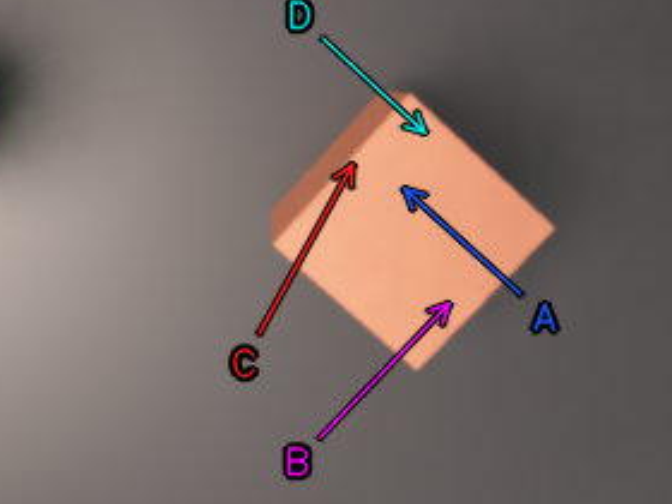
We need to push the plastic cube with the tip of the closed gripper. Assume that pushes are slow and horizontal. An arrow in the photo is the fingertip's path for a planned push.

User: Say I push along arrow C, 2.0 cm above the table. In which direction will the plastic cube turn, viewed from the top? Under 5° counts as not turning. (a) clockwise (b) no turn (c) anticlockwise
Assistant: a

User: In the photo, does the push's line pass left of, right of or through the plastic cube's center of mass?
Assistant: Left of it

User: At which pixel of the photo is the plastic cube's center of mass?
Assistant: (397, 220)

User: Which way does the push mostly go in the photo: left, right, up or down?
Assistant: up

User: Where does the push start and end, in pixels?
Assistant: From (259, 333) to (352, 165)
